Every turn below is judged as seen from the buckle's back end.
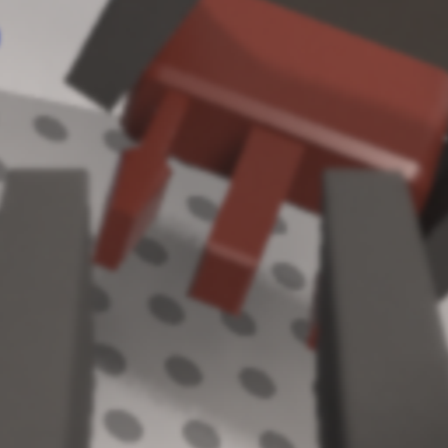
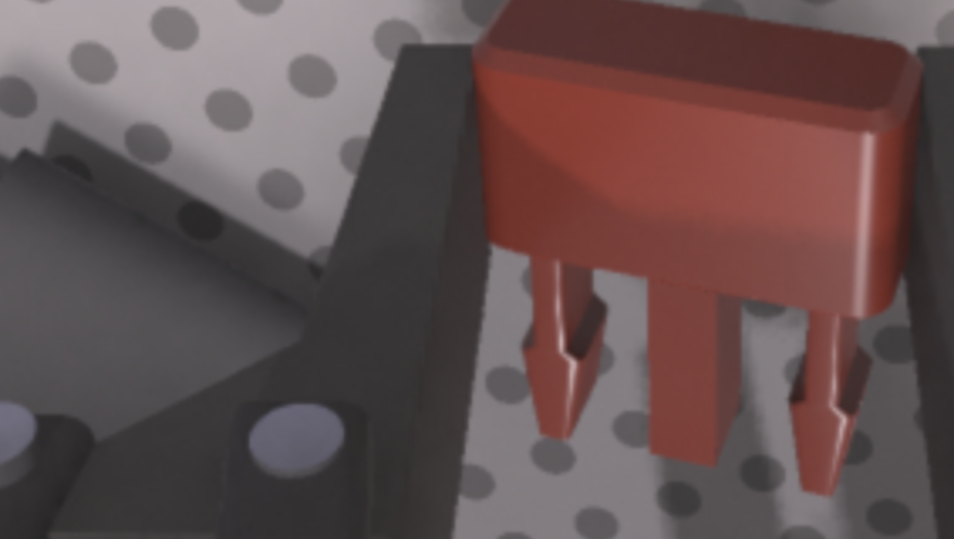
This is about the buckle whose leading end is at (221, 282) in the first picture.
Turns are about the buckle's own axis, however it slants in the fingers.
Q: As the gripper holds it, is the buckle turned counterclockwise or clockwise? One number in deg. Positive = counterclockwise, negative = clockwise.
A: -16
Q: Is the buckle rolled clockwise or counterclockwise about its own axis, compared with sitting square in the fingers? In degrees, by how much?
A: 16° clockwise
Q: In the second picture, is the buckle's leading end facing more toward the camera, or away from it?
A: Away
